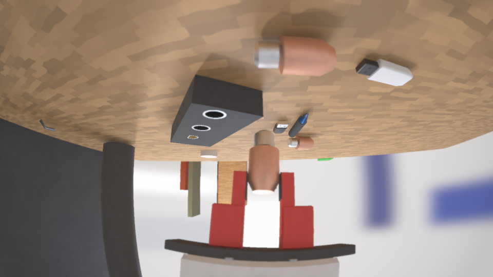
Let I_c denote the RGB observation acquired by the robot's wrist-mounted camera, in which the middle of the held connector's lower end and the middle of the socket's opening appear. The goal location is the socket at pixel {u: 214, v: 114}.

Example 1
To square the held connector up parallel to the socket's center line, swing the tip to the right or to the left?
left
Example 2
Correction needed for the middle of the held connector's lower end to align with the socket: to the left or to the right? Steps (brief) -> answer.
Tip at [264, 133], socket at [214, 114]
Gap along the axis ≈ 15.0 mm
Pushed straight in, it lands at [263, 113]
Its miss has a component of 49.6 px to the right
Scale that way ≈ 1.37 px/mm
Offset = 49.6 / 1.37 = 36.2 mm
So: left
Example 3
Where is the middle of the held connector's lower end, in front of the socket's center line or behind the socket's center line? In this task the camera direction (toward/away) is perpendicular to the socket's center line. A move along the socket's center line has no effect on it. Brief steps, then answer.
Tip at [264, 133], socket at [214, 114]
Gap along the axis ≈ 15.0 mm
Pushed straight in, it lands at [263, 113]
Its miss has a component of 1.9 px toward the viewer
Scale that way ≈ 0.5 px/mm
Offset = 1.9 / 0.5 = 3.8 mm
So: in front
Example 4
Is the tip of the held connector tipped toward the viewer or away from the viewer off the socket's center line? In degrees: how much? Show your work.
If it were straight, the held connector would be seen about 74° from end-on
It's seen about 61° from end-on
Its tail end leans 74 - 61 = 13° toward the viewer, so its tip points away from the viewer
So: away, 13°
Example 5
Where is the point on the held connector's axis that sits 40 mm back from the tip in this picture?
[263, 189]
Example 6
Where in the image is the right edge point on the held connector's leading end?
[271, 133]
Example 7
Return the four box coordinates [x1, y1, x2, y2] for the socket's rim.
[204, 110, 224, 117]
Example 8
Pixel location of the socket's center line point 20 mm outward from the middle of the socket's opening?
[213, 140]
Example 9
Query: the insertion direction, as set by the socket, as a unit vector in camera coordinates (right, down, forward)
[0.00, -0.97, 0.24]
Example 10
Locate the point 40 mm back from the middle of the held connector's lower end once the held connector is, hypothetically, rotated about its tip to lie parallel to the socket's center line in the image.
[265, 190]
